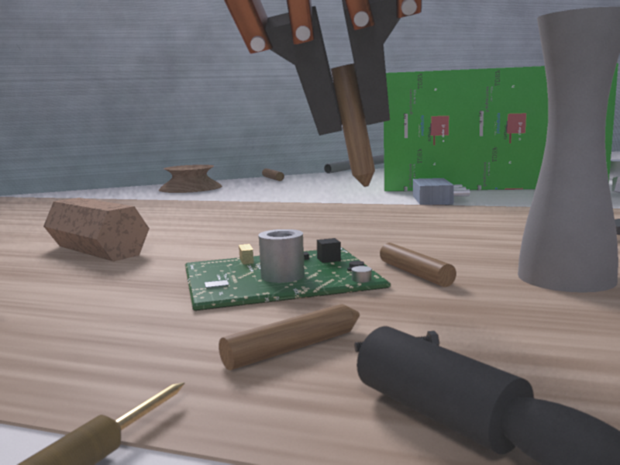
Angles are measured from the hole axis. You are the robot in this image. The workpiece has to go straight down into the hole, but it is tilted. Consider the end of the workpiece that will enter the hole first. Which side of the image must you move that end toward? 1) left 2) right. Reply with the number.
1
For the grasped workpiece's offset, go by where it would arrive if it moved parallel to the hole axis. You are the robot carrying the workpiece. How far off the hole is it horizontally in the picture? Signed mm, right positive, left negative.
+33 mm
